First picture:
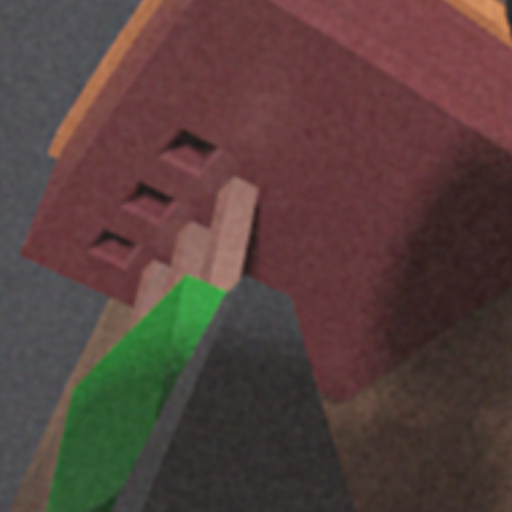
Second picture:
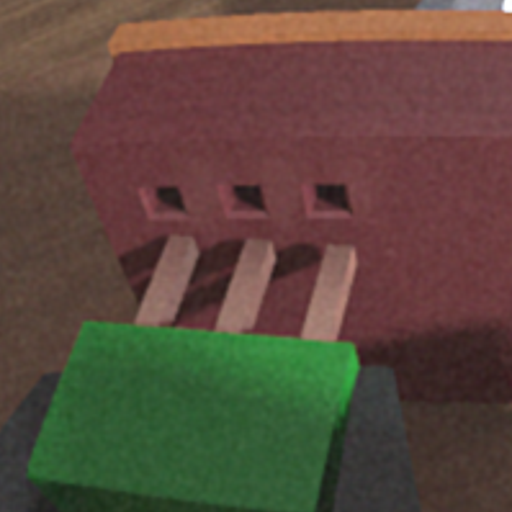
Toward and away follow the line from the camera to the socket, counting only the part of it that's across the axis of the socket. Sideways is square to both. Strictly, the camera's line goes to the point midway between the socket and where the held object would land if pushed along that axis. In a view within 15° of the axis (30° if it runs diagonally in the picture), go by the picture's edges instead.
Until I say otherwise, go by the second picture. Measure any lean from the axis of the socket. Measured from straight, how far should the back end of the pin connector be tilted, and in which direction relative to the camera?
4°, toward the camera
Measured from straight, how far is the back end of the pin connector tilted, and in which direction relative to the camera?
4°, away from the camera
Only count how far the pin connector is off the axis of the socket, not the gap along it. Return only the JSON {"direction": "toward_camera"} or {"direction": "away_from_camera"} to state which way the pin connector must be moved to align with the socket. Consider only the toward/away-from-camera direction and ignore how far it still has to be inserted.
{"direction": "toward_camera"}
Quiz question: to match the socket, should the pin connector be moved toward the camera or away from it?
Toward it
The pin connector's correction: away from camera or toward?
Toward the camera.
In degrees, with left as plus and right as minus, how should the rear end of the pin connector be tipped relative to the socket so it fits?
-3°
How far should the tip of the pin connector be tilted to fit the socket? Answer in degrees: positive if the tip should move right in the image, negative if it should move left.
-3°
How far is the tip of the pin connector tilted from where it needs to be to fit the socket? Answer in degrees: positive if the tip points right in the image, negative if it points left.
+3°
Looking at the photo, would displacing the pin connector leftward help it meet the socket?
Yes
